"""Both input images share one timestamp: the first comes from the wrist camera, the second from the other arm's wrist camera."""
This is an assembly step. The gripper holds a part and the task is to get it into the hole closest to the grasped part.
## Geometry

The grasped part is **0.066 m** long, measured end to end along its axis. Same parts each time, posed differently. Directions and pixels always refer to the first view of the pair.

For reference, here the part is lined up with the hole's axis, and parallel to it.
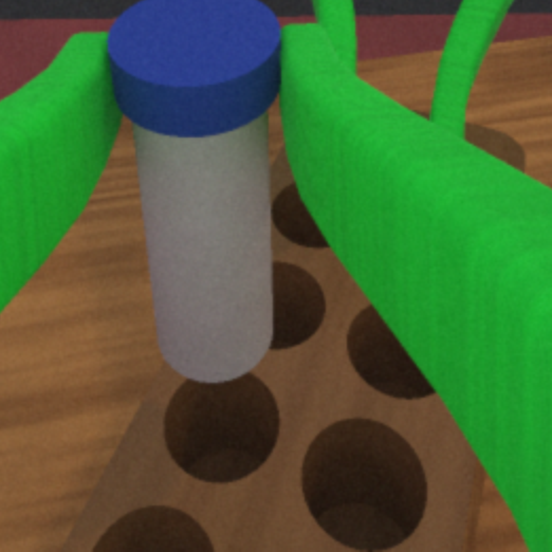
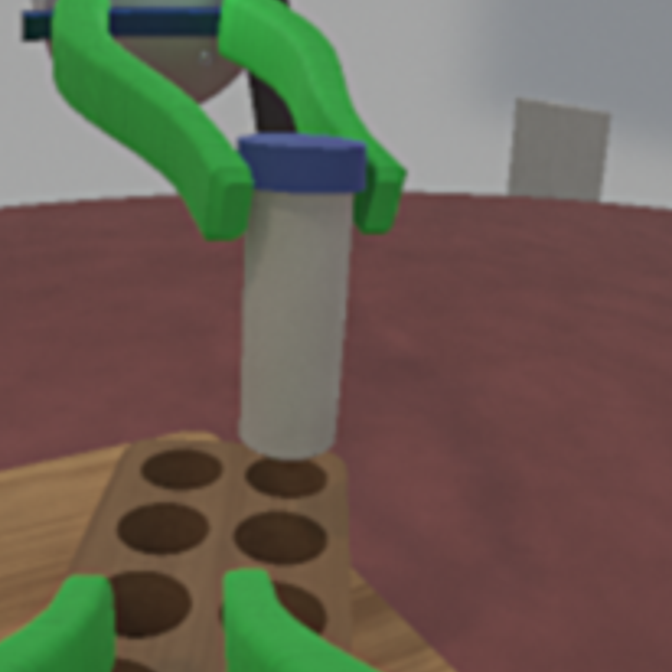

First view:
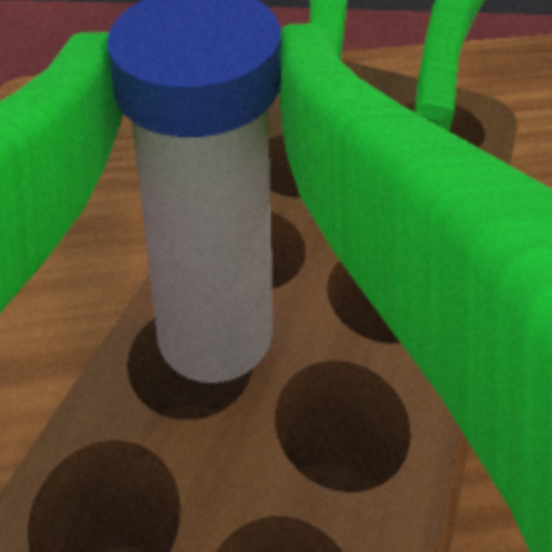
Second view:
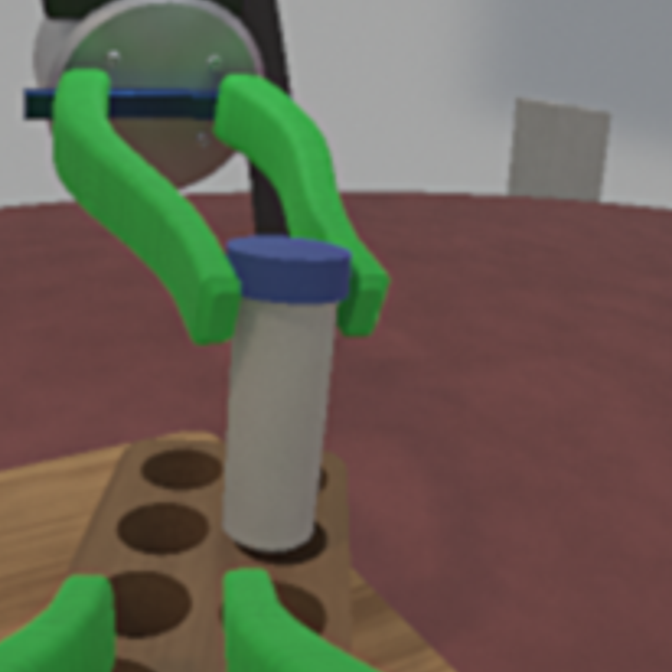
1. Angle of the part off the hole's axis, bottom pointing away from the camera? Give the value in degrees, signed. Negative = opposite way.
+3
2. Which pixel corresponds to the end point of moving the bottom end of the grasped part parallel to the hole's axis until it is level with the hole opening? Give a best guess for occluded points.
(215, 348)
